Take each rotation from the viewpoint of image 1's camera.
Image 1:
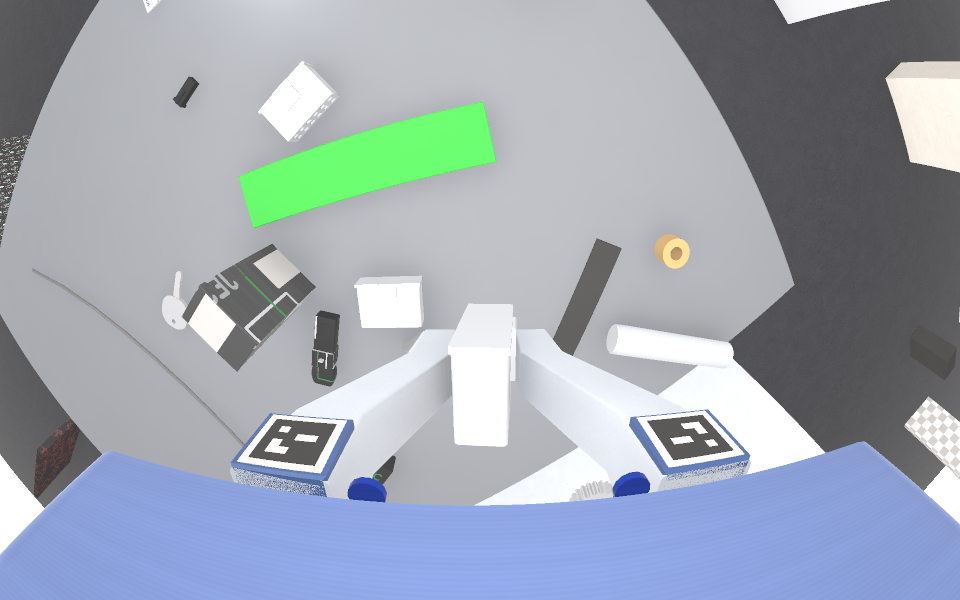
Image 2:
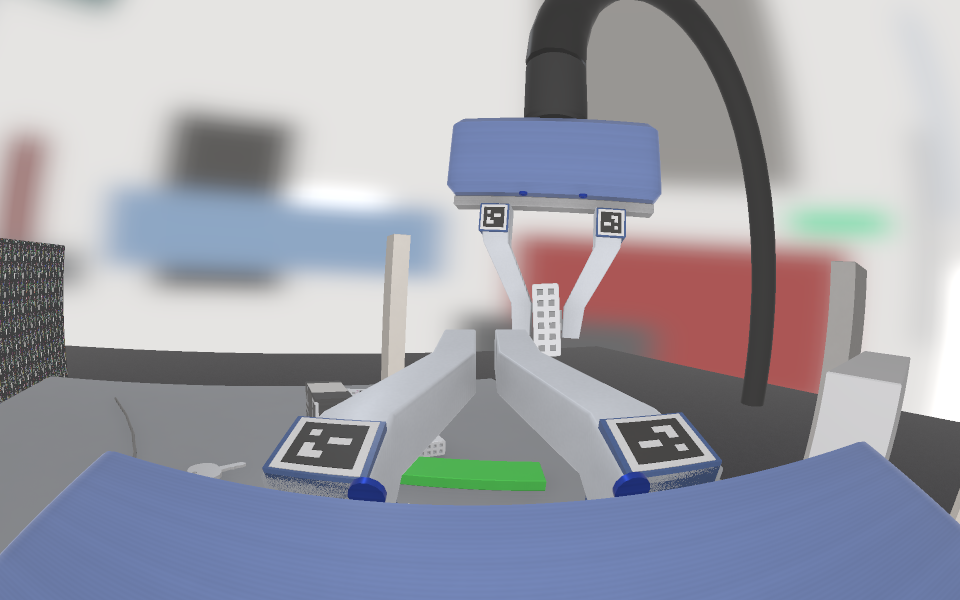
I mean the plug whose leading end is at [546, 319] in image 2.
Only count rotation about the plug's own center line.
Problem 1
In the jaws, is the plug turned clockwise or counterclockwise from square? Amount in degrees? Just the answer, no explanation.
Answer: 6° clockwise
